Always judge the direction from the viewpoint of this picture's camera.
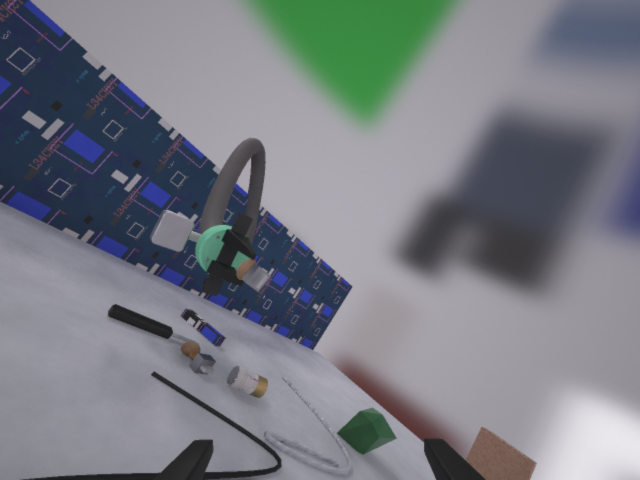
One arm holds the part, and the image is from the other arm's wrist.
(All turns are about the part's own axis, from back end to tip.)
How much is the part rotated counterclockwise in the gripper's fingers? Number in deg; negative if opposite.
-16.0

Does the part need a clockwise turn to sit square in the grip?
no
